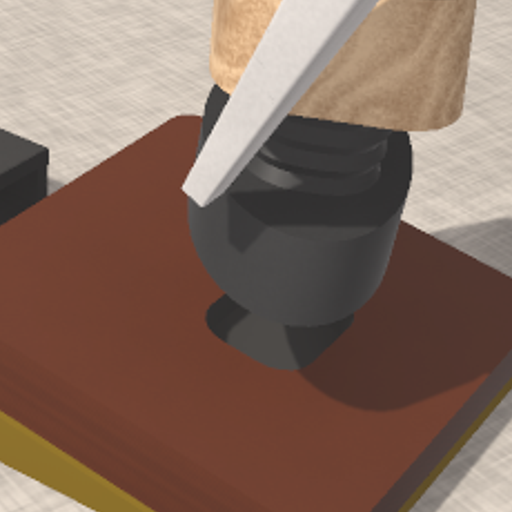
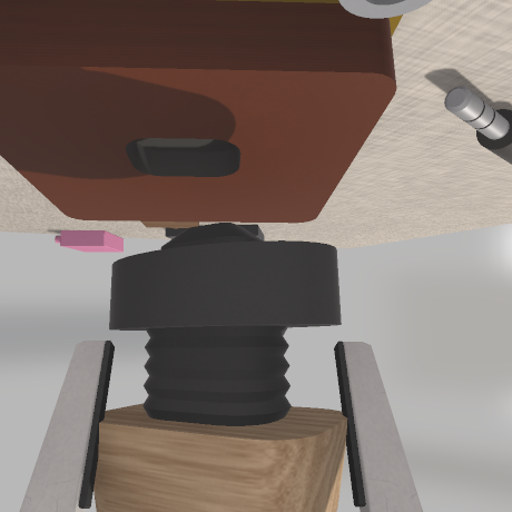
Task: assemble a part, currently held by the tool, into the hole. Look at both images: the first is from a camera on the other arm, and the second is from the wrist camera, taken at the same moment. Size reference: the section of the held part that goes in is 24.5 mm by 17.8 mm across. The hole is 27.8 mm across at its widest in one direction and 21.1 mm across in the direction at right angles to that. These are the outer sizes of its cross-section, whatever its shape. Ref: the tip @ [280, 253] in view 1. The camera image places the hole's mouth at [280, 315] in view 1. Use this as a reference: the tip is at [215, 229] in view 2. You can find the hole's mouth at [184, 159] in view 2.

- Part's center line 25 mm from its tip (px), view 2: [215, 334]
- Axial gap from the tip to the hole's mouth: 18 mm

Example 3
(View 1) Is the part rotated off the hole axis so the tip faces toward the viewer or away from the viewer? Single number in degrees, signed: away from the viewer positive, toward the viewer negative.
0

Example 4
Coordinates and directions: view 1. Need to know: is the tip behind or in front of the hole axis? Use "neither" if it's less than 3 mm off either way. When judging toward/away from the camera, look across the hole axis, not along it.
In front

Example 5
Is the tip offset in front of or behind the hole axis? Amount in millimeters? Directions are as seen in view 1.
In front, 7 mm
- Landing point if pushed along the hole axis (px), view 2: [216, 160]

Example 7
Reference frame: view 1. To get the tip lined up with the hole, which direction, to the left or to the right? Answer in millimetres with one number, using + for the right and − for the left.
3
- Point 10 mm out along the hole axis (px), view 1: [294, 272]

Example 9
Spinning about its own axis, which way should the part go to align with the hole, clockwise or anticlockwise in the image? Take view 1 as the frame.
It should go clockwise.

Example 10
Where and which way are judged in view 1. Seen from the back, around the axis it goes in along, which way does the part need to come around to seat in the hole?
Clockwise
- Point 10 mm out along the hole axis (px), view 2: [183, 196]

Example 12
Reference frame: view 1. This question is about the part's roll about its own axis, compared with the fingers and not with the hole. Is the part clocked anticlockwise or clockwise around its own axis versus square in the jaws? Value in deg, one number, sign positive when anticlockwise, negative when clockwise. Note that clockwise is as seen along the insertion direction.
31
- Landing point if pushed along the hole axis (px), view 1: [255, 334]

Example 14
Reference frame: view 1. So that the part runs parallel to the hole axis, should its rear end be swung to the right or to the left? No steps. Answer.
Right

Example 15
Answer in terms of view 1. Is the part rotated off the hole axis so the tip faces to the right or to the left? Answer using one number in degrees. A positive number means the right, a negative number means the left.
3
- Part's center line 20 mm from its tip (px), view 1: [303, 153]
